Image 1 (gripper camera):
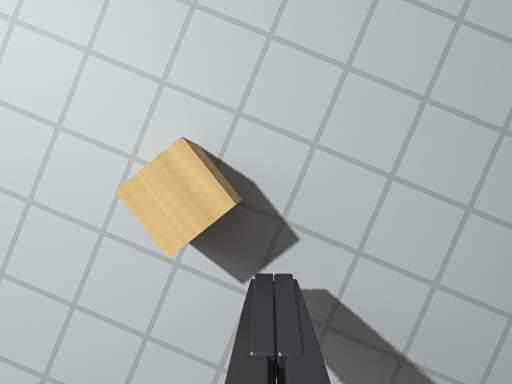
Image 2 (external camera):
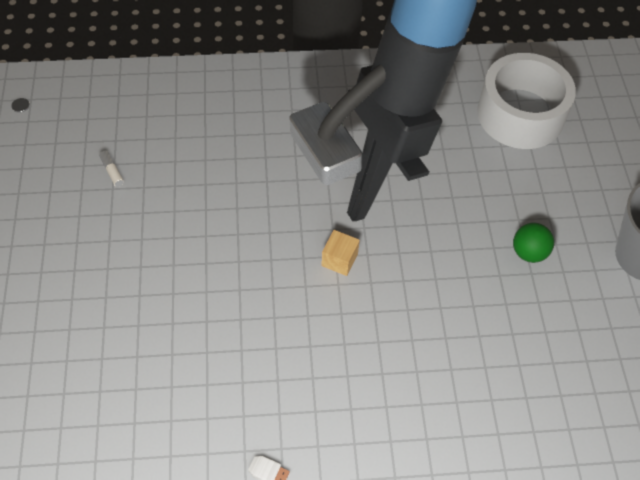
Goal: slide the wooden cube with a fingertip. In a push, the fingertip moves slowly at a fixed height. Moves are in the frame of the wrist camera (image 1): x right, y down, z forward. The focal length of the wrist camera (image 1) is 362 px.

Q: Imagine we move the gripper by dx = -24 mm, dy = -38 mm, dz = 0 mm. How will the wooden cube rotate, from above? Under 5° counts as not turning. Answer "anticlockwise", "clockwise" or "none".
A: anticlockwise
